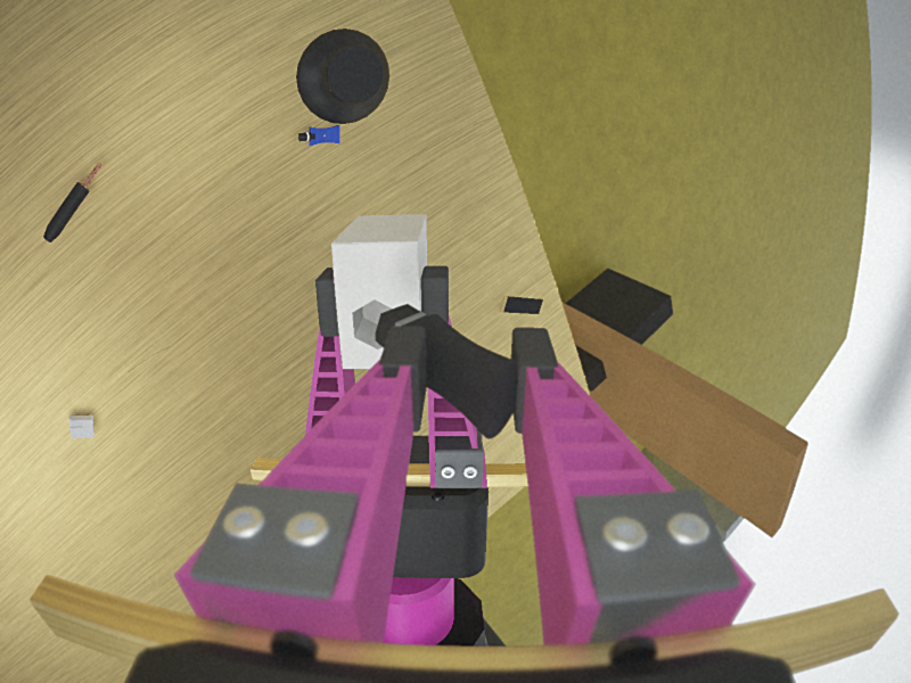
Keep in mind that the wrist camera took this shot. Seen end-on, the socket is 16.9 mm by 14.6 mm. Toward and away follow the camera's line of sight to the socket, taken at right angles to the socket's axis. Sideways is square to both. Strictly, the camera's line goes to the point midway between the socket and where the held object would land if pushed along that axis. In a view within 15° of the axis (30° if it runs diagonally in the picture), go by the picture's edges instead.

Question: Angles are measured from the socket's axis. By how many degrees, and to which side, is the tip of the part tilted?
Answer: 32° to the left

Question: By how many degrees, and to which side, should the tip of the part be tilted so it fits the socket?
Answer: 32° to the right

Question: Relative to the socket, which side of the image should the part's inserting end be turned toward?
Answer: Right

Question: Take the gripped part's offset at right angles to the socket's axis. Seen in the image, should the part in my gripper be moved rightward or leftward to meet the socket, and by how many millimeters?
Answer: Leftward, 4.8 mm

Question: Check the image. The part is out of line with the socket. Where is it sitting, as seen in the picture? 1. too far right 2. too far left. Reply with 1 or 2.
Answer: 1

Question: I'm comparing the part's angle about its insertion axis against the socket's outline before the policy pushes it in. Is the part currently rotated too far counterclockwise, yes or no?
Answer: No.

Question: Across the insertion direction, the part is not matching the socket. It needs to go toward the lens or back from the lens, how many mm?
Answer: Back from the lens, 7.6 mm.

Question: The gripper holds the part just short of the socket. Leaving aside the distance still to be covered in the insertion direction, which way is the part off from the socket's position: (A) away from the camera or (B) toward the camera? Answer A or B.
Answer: B

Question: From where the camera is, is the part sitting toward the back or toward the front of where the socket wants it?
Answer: front
